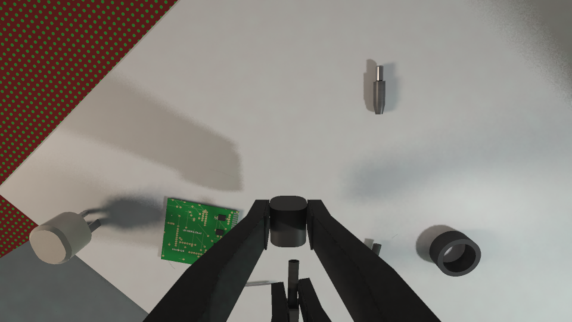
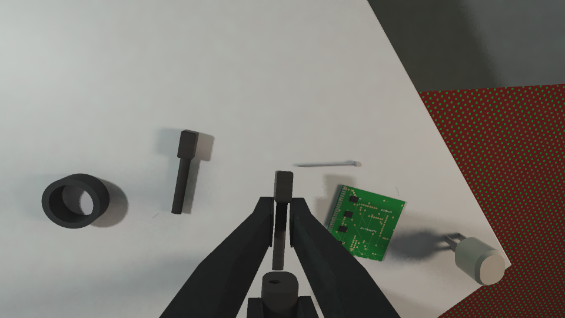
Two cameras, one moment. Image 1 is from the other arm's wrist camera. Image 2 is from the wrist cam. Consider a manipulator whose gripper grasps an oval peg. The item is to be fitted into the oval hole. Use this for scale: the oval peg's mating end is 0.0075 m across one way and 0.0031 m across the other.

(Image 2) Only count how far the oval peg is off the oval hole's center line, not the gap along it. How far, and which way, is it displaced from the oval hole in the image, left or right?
1.2 mm right
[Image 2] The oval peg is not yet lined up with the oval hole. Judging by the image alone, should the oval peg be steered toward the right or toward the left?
Toward the left
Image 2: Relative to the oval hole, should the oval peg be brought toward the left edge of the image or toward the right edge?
It should be brought toward the left edge.
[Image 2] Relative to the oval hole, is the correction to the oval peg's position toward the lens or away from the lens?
Away from the lens
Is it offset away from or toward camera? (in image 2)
Toward
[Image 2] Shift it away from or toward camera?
Away
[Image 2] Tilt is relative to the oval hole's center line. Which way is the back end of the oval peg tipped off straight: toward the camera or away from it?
The back end is tipped away from the camera.
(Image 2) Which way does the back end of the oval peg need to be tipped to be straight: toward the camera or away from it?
The back end needs to be tipped toward the camera.
